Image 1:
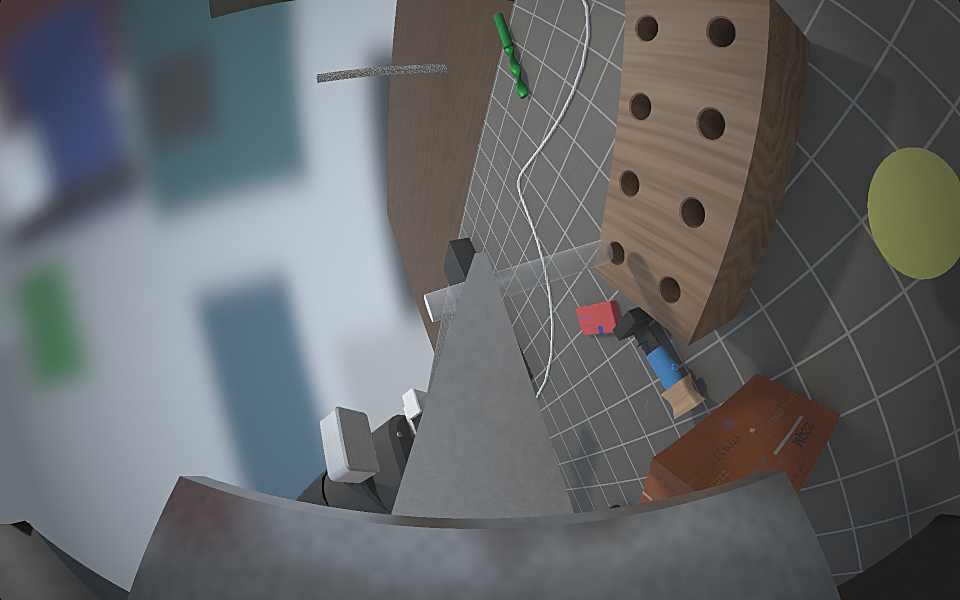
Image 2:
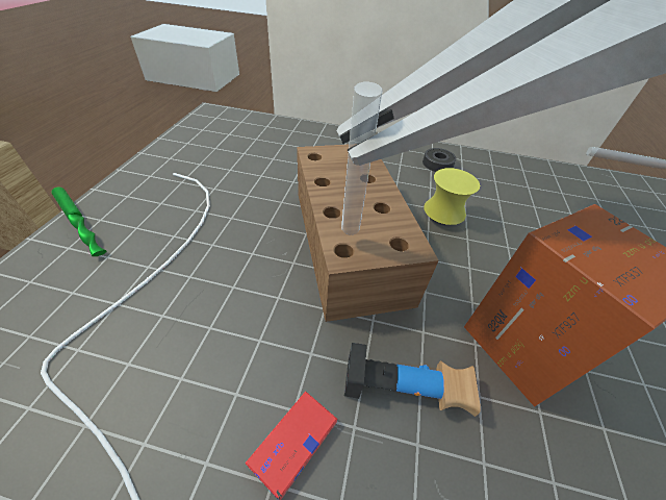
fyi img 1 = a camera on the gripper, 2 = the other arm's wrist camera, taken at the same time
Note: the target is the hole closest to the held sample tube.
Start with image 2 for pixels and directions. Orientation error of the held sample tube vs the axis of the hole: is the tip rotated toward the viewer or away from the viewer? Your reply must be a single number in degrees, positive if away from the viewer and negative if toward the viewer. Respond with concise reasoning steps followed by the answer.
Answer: Tip at [350, 228]
50 mm back along its center line: [360, 154]
If it were straight, that would be at [361, 145]
The difference has a component of 8.1 px toward the viewer
At about 1.17 px/mm, that's 8.1 / 1.17 = 6.9 mm
Its tail end leans asin(6.9 / 50) = 8° that way, so its tip points away from the viewer
Answer: 8
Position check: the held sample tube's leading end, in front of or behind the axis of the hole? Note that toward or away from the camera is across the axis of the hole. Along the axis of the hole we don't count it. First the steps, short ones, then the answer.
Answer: Image 2: tip at [350, 228], hole at [344, 250]
Image 1: tip at [606, 250], hole at [615, 253]
Let g be the gap along the axis, d the offset away from image 2's camera, and s the offset to the right in image 2
s ≈ 2.1 mm
In image 2 it looks 12.3 mm out along the axis: 0.69 g + 0.72 d - 0.01 s = 12.3
In image 1 it looks 3.5 mm out along the axis: 0.72 g - 0.55 d - 0.41 s = 3.5
Solving: g = 11.0 mm, d = 6.5 mm
Answer: behind
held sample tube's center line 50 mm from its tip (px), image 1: [500, 284]
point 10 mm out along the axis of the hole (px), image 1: [599, 257]
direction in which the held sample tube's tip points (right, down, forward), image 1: [0.92, -0.31, 0.24]
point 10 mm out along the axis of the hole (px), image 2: [345, 237]
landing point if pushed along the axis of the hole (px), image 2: [348, 242]
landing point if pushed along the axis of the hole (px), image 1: [623, 247]
